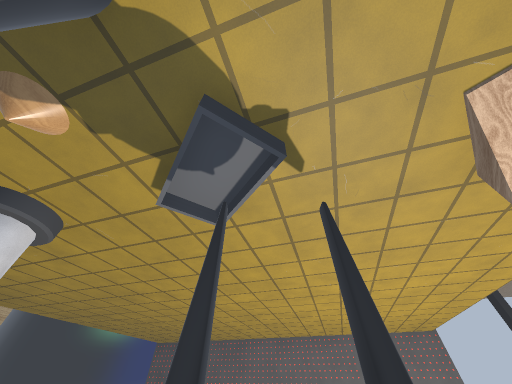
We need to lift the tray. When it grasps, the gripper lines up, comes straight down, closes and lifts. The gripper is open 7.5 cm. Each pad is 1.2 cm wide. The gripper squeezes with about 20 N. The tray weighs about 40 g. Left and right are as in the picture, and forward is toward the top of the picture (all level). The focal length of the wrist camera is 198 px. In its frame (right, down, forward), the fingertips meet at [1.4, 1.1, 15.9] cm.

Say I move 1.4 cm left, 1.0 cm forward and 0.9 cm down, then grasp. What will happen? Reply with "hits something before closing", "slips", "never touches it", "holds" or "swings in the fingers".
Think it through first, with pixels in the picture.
Open fingertips: [210, 188] and [303, 189]
Their height above the table: 2.7 cm
Way in: clear.
Between the pads: nothing. They close 0.8 cm short of it.
Answer: never touches it
